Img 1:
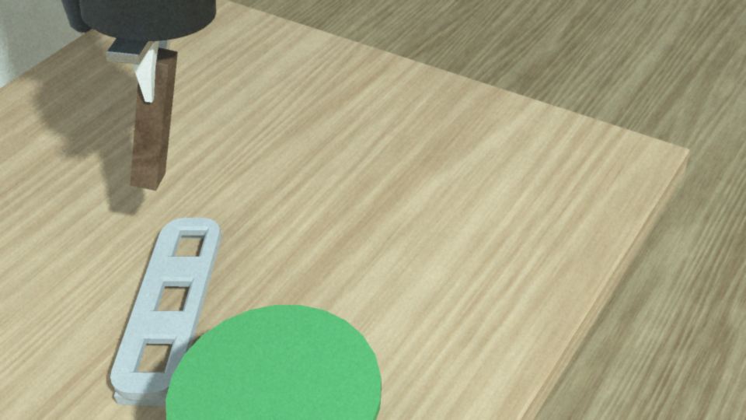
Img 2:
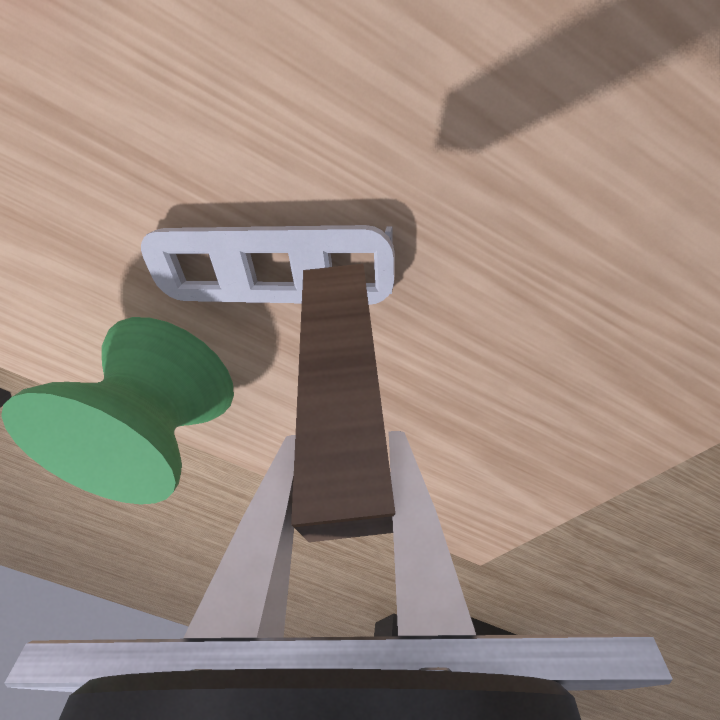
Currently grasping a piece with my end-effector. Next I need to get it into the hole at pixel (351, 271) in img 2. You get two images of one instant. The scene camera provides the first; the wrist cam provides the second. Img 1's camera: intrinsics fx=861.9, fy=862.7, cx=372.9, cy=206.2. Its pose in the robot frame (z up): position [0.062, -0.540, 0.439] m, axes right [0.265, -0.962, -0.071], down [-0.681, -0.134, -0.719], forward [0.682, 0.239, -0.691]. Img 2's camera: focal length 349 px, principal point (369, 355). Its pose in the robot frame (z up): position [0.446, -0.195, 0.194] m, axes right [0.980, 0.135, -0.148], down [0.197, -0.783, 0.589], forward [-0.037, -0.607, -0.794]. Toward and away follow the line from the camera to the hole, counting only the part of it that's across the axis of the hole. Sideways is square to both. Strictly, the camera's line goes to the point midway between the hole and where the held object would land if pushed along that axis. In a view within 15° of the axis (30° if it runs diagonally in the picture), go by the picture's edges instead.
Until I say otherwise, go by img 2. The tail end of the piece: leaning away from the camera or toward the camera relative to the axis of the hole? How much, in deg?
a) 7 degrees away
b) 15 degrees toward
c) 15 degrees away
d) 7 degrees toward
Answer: a
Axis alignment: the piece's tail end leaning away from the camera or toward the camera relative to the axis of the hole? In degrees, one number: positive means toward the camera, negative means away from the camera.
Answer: -7
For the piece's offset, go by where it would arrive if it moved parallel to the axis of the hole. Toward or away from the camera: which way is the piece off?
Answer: Toward the camera
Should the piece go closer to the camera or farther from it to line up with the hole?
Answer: Farther
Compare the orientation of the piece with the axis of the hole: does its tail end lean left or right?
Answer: right
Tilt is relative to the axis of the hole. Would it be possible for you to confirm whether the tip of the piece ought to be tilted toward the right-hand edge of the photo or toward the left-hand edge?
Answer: It ought to be tilted toward the right-hand edge.
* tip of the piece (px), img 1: (148, 179)
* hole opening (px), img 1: (188, 241)
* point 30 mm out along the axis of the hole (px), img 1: (178, 210)
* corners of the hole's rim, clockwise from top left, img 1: (179, 228), (206, 228), (198, 254), (170, 254)
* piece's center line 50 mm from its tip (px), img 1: (154, 113)
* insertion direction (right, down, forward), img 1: [0.07, 0.72, 0.69]
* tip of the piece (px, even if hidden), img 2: (336, 283)
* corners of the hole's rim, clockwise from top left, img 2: (326, 254), (373, 254), (375, 288), (331, 287)
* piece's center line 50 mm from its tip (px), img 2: (341, 389)
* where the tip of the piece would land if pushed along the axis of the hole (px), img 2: (359, 240)
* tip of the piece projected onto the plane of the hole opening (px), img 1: (166, 235)
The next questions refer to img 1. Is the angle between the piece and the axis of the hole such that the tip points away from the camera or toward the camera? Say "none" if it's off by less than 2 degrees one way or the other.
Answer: toward
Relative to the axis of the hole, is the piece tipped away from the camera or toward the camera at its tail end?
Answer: away
